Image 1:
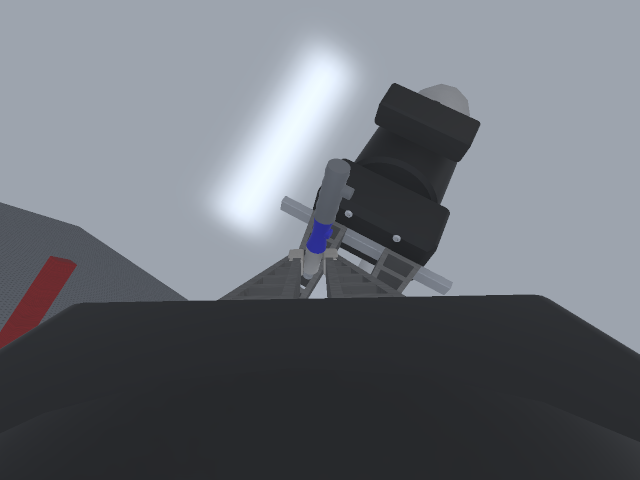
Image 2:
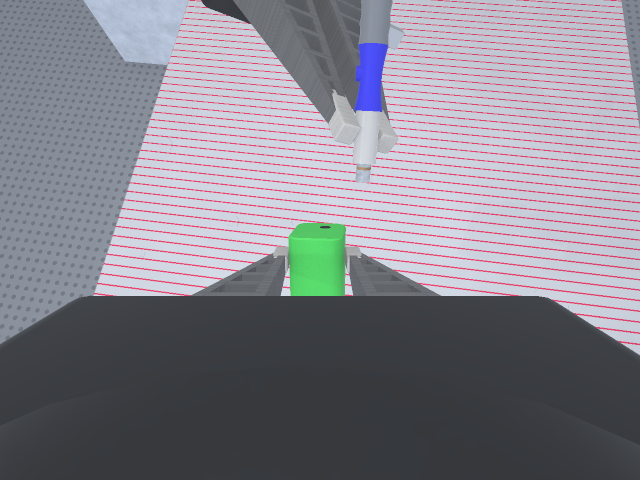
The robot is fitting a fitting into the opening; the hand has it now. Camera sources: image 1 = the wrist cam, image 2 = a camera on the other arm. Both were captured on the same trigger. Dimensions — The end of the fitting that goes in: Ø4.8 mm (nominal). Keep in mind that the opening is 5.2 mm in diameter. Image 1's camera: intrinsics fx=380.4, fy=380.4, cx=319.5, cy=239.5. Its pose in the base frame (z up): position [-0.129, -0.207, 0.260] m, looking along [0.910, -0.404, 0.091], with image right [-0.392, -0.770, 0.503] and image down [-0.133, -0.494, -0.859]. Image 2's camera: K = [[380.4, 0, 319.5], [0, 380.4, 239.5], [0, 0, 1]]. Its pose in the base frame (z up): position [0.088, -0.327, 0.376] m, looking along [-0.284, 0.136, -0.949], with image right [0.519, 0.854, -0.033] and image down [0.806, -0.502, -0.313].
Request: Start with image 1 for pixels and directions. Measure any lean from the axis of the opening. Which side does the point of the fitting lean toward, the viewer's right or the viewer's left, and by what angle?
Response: The viewer's right, 3°
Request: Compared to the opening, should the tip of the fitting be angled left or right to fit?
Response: Left.
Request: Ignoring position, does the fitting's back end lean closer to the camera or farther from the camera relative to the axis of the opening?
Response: farther
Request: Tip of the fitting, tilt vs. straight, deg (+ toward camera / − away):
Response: 2°
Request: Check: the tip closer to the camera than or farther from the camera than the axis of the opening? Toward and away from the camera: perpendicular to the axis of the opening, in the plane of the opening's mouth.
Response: farther
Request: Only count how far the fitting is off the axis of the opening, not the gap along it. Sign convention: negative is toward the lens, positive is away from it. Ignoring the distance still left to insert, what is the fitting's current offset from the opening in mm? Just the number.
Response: 46.0
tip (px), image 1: (307, 275)
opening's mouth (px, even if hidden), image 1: (276, 385)
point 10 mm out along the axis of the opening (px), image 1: (279, 378)
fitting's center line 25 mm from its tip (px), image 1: (317, 242)
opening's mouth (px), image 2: (325, 227)
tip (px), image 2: (362, 181)
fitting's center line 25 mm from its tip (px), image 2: (368, 103)
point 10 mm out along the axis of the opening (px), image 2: (325, 206)
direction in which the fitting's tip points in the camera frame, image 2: [-0.05, 0.95, 0.31]
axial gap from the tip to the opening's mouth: 27.5 mm
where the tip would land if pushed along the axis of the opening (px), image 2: (360, 258)
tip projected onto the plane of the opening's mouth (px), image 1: (297, 302)
